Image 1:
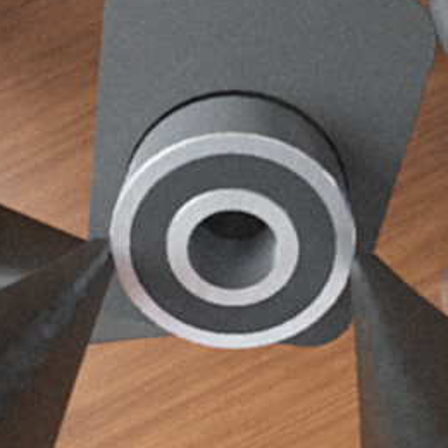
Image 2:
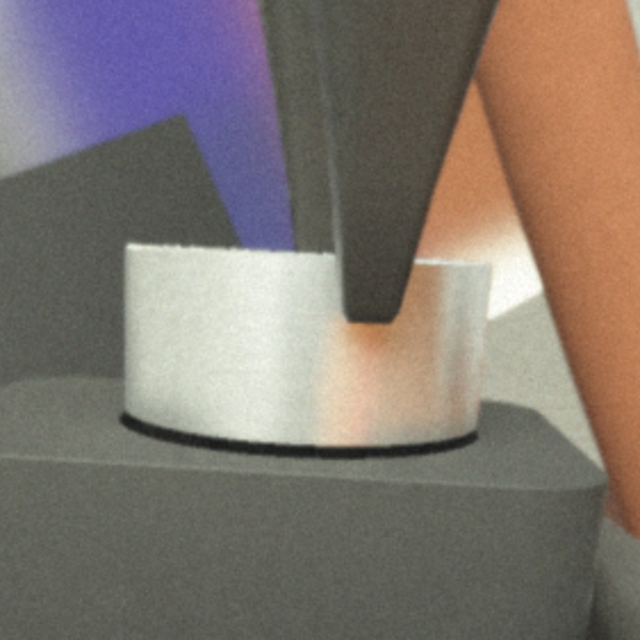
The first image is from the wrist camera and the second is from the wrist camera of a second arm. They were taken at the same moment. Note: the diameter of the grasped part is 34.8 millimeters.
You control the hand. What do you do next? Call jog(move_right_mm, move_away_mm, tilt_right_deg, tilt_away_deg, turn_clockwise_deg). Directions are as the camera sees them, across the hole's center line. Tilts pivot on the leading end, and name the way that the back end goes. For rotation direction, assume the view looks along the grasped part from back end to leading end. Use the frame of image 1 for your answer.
jog(0.1, -0.2, 0, 0, 0)
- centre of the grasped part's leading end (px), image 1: (235, 204)
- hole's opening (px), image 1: (236, 200)
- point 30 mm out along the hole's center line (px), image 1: (230, 302)
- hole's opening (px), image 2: (298, 422)
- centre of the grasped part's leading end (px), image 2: (300, 411)
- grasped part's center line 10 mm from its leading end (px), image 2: (306, 308)
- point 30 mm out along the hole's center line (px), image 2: (314, 98)
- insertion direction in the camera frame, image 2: [-0.04, 0.96, 0.28]
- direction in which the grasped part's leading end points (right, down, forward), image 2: [-0.05, 0.96, 0.28]
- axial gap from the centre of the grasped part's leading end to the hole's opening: 1.1 mm
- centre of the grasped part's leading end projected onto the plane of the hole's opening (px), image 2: (300, 422)
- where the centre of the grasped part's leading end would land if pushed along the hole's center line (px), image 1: (235, 201)
